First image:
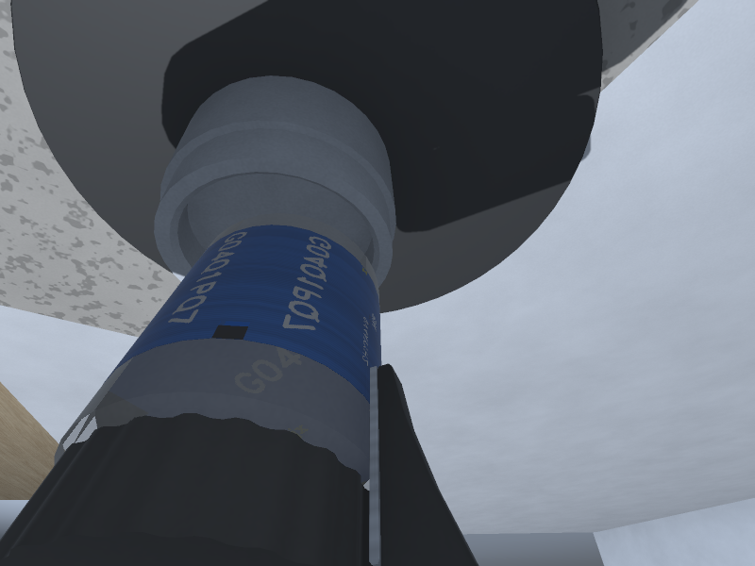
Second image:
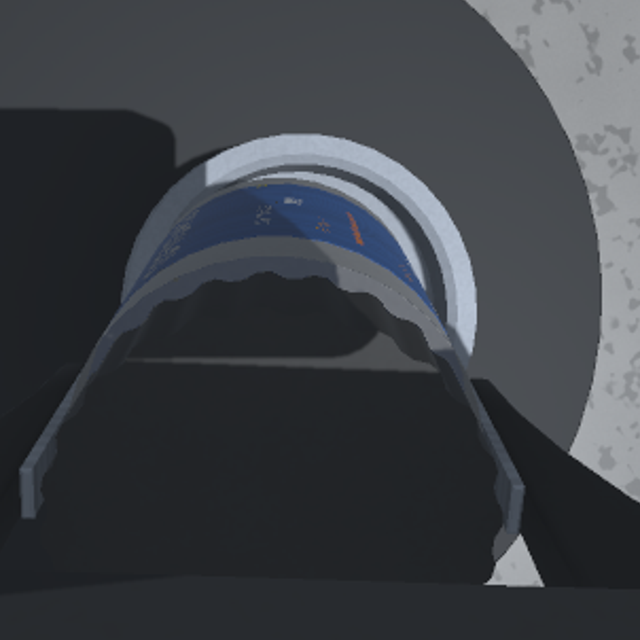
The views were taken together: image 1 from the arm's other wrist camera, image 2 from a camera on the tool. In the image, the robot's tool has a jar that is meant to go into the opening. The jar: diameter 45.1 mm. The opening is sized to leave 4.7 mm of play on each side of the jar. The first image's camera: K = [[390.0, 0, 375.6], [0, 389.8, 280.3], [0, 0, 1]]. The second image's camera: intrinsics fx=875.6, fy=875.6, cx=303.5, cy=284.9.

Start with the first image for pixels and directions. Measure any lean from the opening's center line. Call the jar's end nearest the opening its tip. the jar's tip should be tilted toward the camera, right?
yes
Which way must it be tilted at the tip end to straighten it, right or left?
left
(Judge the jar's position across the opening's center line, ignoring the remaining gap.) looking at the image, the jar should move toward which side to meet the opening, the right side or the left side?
the left side
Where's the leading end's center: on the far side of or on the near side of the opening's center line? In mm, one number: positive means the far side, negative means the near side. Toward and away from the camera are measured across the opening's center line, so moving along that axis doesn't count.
-4
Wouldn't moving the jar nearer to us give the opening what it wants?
No
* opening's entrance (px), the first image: [279, 257]
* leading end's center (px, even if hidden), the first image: [291, 292]
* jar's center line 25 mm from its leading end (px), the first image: [270, 360]
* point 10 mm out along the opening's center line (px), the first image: [275, 284]
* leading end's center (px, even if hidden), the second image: [280, 310]
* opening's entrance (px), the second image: [305, 309]
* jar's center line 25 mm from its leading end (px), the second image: [278, 364]
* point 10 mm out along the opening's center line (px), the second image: [311, 309]
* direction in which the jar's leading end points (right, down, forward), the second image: [-0.01, -0.27, 0.96]
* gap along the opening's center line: 15 mm
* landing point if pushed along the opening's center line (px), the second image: [274, 309]
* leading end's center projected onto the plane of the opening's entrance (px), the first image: [296, 251]
